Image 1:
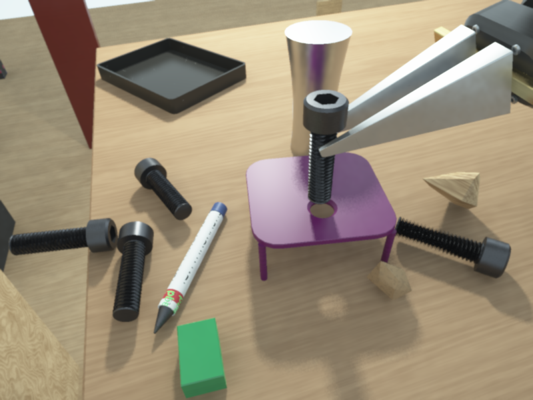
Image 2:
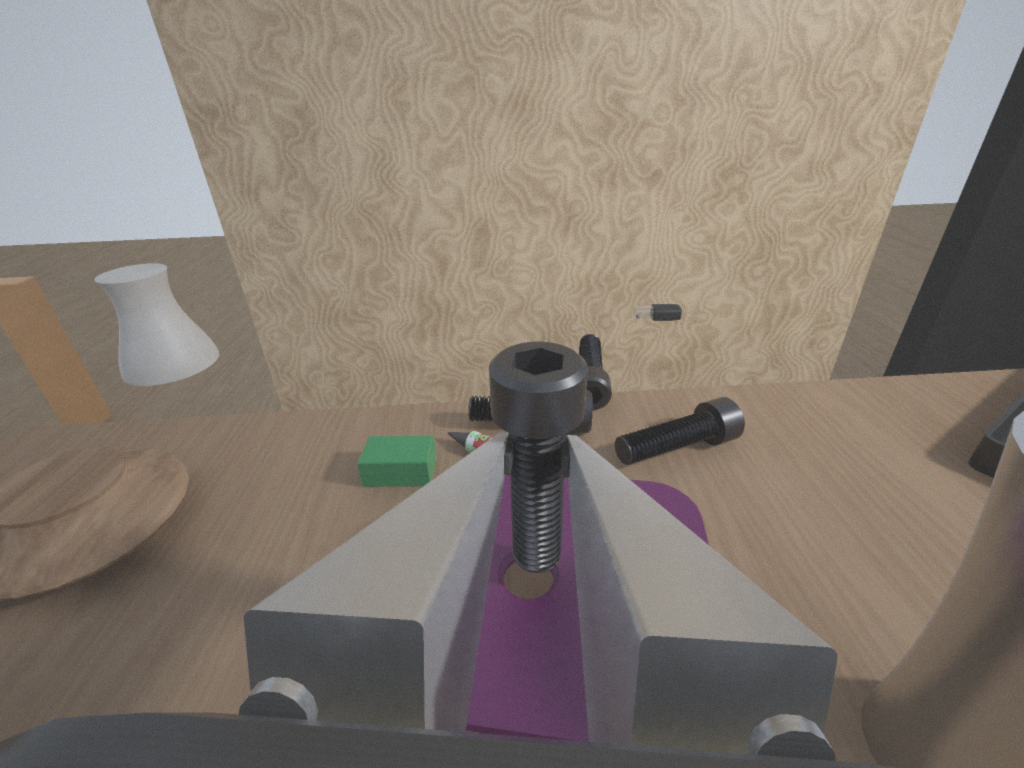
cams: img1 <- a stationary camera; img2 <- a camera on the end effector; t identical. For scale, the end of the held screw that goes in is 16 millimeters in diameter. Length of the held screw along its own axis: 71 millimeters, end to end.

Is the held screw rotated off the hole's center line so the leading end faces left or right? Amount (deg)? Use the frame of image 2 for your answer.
0 degrees
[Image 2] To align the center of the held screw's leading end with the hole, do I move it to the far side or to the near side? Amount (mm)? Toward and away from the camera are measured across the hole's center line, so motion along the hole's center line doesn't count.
near side, 2 mm
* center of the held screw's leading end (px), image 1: [319, 197]
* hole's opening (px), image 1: [322, 207]
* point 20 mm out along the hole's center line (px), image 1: [324, 184]
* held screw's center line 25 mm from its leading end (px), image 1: [321, 167]
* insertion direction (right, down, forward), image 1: [0.04, 0.74, 0.67]
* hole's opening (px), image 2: [528, 572]
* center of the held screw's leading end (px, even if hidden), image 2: [536, 553]
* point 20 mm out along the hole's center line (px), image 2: [527, 530]
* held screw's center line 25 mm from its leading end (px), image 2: [537, 497]
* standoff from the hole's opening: 7 mm
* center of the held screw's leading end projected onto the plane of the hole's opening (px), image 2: [536, 568]
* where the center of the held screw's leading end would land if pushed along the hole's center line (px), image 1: [318, 205]
